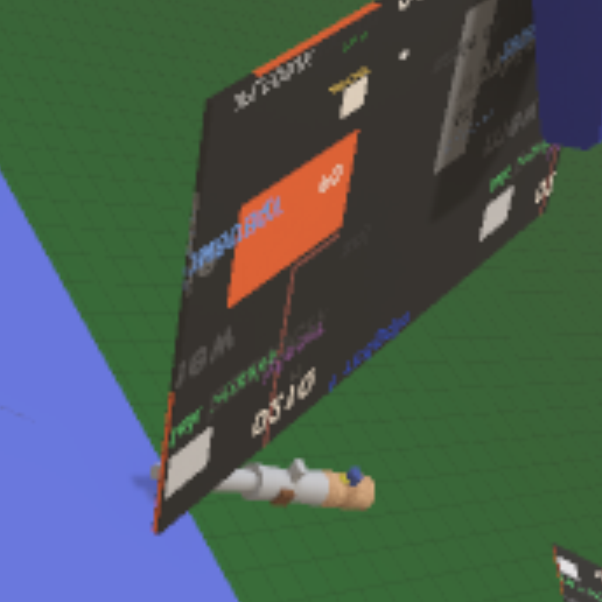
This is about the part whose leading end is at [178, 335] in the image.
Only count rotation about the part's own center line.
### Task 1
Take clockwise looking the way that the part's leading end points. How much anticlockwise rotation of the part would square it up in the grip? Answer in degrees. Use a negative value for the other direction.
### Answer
-14
